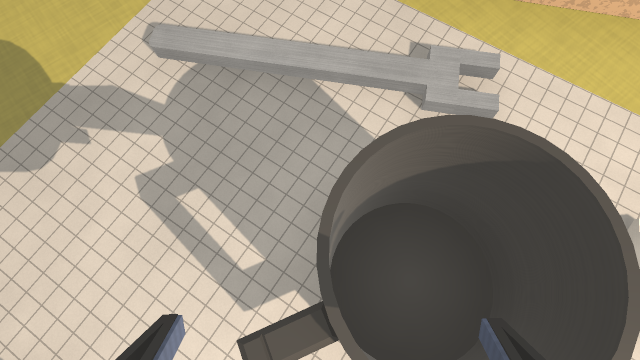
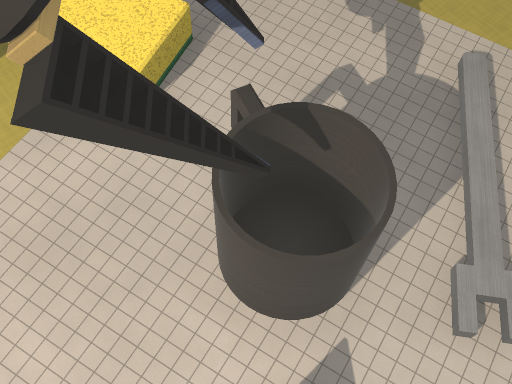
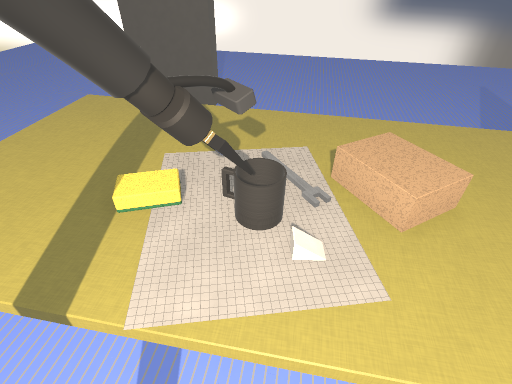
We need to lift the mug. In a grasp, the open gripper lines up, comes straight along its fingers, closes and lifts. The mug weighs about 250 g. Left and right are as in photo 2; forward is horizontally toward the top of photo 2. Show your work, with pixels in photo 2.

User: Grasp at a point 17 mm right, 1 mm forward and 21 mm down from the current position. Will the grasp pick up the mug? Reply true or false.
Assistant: Open fingertips: [289, 73] and [297, 187]
Their height above the table: 75 mm
Way in: clear.
The fingers overlap it by 24 mm from their tips.
Width at the pads: 8 mm
Once gripped, the pads press on it about 10° from head-on.
Weight: about 250 g
Center of mass: [289, 215]
The pads can hold that.
Answer: true
